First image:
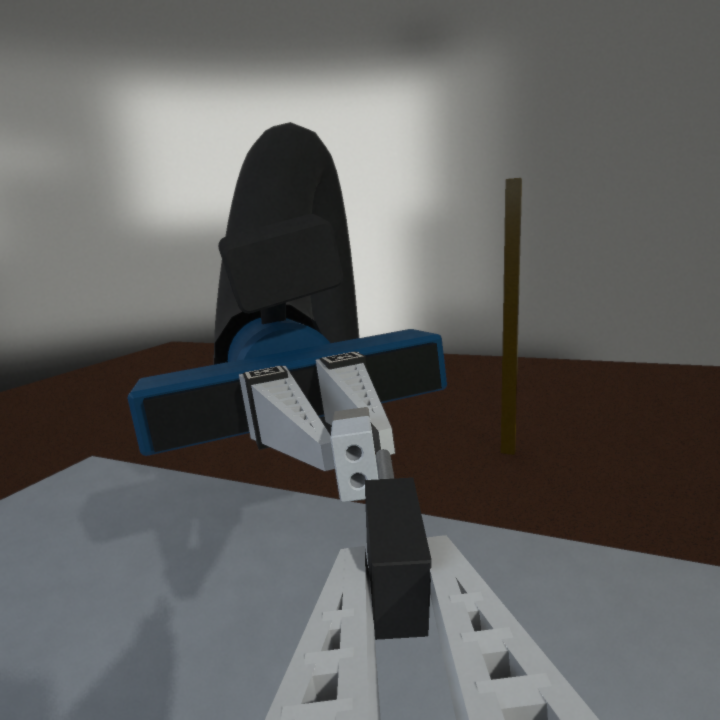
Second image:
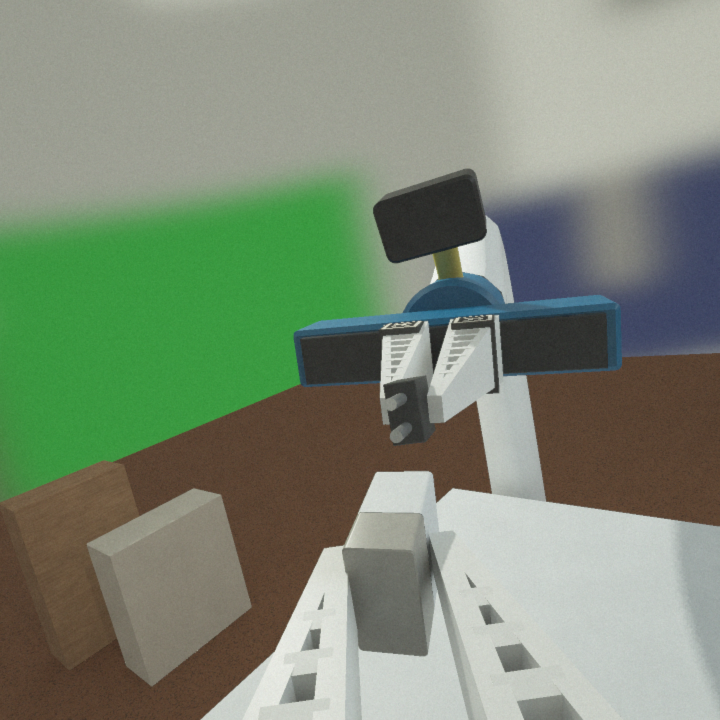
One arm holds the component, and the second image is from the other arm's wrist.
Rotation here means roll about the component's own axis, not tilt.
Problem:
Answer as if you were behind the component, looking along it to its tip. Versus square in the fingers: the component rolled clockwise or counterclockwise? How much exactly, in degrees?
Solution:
Clockwise, 6°

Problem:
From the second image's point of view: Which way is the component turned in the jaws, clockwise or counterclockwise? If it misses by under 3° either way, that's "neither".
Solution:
Counterclockwise

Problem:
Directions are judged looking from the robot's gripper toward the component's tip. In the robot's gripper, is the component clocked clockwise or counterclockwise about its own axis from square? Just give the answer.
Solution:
Clockwise

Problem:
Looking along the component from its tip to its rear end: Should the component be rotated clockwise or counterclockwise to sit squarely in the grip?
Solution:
Clockwise
